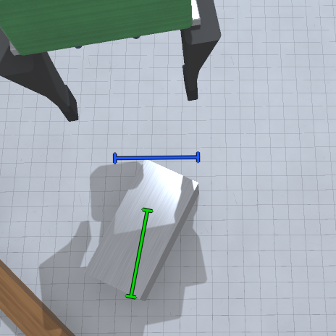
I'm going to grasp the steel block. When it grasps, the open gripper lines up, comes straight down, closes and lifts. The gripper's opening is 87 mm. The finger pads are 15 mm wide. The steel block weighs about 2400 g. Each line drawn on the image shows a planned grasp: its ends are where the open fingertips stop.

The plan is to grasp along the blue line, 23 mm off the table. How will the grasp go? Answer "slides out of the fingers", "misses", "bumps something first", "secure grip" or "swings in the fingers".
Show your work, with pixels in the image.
Open fingertips: (114, 158) and (198, 157)
Way in: clear.
The fingers overlap it by 16 mm from their tips.
They meet a corner or a slope.
That's too steep for friction to hold.
Answer: slides out of the fingers
